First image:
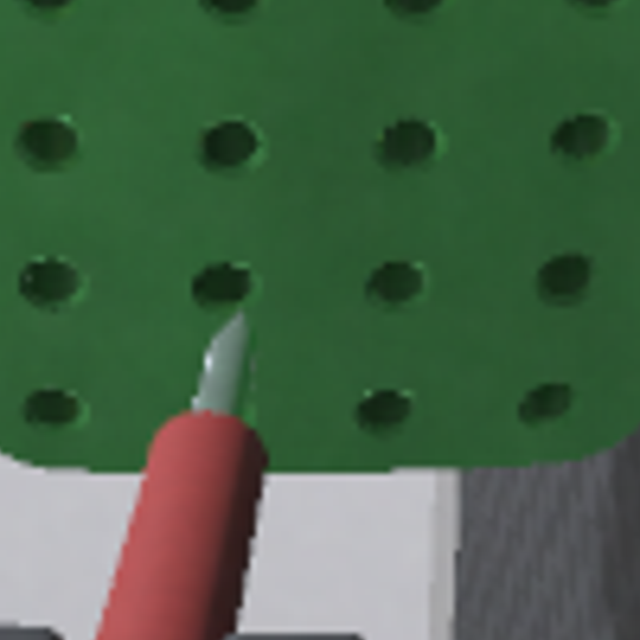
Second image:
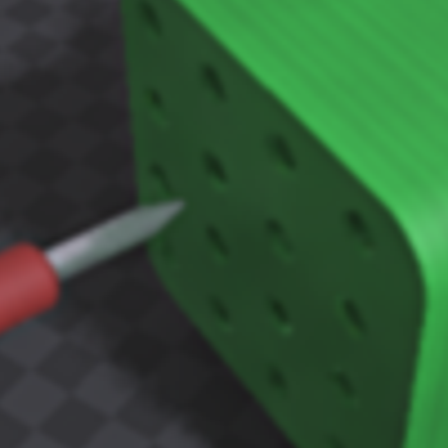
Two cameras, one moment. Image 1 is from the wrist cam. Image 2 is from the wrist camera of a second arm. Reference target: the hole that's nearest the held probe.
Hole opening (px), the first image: [226, 289]
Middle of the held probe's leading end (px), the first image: [242, 314]
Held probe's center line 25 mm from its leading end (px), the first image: [215, 432]
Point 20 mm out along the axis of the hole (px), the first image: [229, 395]
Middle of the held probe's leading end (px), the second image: [182, 203]
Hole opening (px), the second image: [214, 170]
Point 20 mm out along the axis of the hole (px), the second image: [113, 217]
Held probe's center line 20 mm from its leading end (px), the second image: [85, 250]
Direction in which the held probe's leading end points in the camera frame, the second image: [0.70, -0.39, 0.60]
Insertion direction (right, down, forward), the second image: [0.80, -0.41, 0.44]
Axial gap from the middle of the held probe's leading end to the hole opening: 8 mm
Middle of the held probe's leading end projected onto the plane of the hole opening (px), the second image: [222, 184]
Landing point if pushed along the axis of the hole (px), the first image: [240, 272]

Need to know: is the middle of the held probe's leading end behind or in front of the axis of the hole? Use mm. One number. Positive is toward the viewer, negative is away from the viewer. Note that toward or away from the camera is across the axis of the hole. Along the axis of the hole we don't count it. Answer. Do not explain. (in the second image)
0

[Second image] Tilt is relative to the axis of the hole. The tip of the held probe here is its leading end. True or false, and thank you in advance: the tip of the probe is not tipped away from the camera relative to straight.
False

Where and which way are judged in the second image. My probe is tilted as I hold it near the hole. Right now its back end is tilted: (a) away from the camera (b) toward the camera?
b

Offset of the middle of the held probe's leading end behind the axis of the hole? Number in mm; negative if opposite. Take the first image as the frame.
-2

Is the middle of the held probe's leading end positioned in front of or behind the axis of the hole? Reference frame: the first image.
In front
